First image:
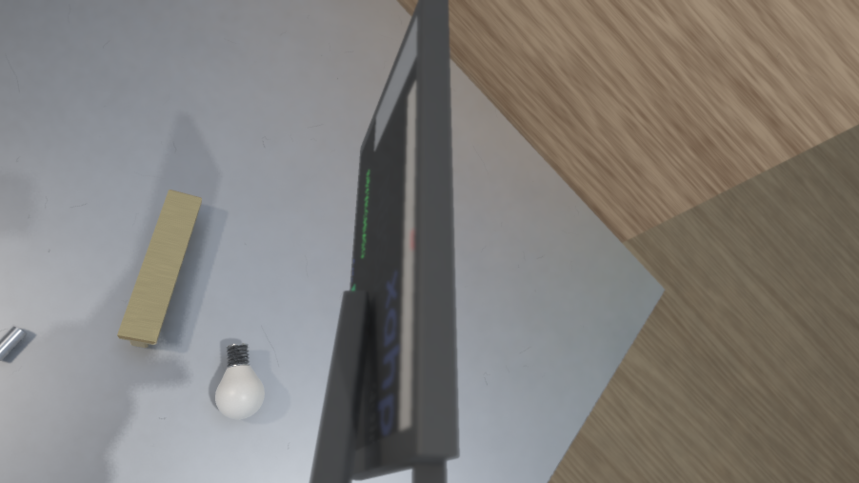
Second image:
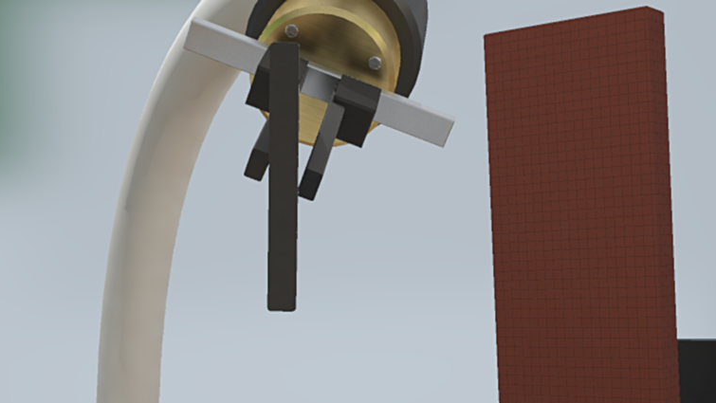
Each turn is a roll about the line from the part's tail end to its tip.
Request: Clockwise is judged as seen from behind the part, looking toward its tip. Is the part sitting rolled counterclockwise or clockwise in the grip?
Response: Clockwise
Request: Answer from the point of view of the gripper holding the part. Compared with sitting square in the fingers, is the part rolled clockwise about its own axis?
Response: Yes
